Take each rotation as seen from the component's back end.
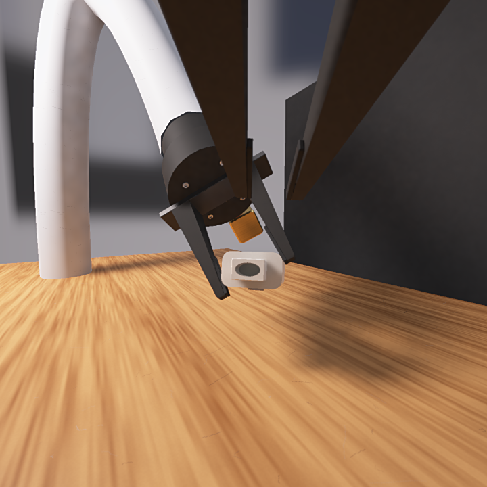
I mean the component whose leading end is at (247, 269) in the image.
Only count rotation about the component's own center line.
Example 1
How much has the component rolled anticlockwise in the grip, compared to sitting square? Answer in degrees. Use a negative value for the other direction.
31
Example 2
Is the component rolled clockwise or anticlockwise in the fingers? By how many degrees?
Anticlockwise, 31 deg
